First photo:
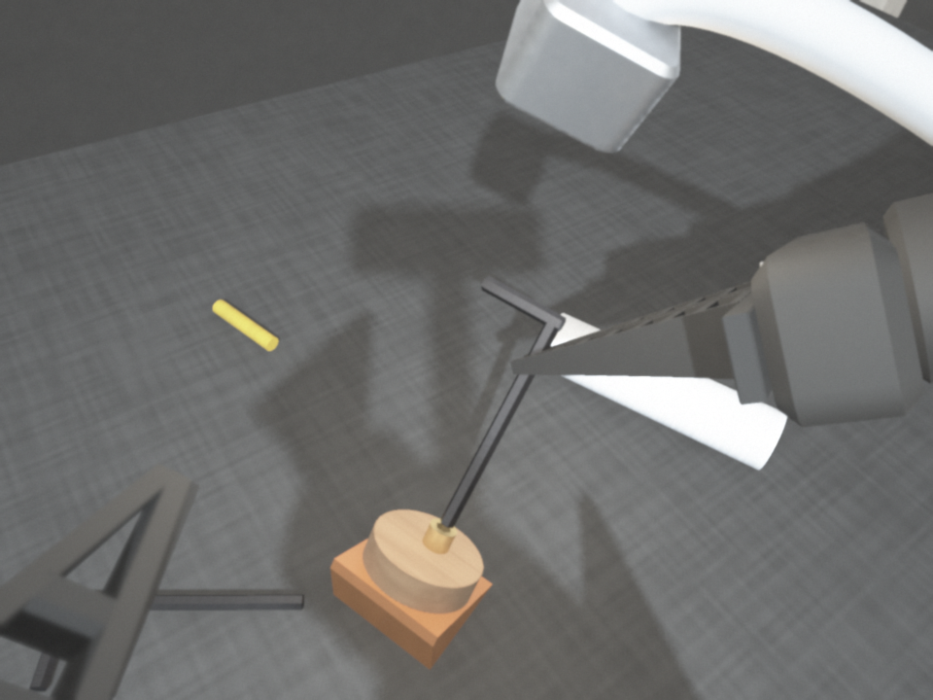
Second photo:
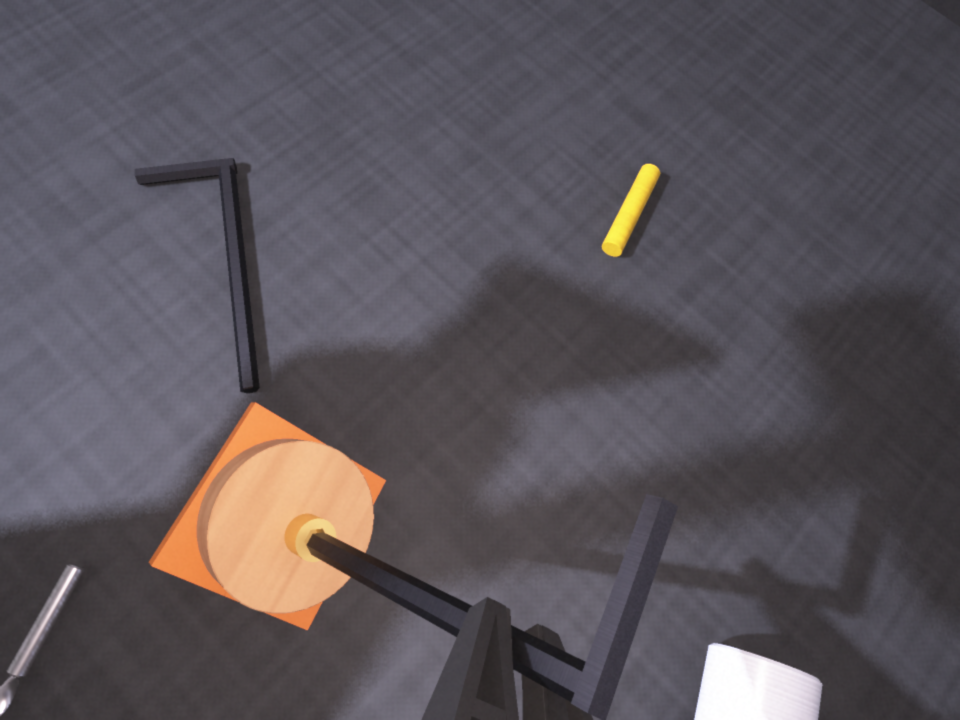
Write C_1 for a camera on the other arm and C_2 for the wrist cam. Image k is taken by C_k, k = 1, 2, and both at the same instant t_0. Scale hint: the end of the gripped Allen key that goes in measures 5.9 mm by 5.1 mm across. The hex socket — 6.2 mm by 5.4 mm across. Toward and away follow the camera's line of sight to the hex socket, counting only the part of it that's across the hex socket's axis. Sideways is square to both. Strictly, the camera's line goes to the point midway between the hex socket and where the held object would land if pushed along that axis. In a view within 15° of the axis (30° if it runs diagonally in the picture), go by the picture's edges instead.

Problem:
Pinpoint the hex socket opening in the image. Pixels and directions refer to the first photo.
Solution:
[443, 527]
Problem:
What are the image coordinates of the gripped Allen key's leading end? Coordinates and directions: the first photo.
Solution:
[446, 524]
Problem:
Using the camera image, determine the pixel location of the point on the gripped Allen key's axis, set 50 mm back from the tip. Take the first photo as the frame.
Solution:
[509, 407]
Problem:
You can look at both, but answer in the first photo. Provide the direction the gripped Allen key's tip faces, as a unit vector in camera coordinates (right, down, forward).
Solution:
[-0.45, 0.88, 0.16]
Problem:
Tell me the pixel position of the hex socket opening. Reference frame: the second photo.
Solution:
[316, 540]
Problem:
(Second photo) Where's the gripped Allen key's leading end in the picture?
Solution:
[316, 542]
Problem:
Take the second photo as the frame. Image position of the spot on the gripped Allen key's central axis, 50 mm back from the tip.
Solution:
[444, 610]
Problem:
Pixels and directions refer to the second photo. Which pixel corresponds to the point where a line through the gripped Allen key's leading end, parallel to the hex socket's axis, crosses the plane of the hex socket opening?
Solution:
[313, 541]
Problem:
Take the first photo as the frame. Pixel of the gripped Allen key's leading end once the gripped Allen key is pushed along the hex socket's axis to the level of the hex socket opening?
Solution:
[444, 528]
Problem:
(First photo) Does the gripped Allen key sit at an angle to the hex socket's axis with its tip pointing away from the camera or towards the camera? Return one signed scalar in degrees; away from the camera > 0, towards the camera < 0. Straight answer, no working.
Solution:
-7
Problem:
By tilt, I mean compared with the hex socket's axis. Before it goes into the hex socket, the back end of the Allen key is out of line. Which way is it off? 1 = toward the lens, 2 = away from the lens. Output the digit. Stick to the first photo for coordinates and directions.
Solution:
2
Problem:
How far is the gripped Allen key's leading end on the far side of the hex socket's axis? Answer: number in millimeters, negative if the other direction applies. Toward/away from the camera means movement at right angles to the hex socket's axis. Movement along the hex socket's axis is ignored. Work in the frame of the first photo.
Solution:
-0.6
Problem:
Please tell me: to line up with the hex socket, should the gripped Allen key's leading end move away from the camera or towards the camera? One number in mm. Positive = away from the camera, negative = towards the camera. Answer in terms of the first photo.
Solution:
0.6
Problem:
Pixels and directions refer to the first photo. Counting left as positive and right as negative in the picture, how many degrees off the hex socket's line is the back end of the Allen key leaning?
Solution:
-2°
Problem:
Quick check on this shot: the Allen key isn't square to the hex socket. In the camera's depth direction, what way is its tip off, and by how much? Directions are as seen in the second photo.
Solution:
Toward the camera, 7°
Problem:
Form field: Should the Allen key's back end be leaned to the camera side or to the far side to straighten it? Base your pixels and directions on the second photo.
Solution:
The back end should be leaned 7° to the camera side.
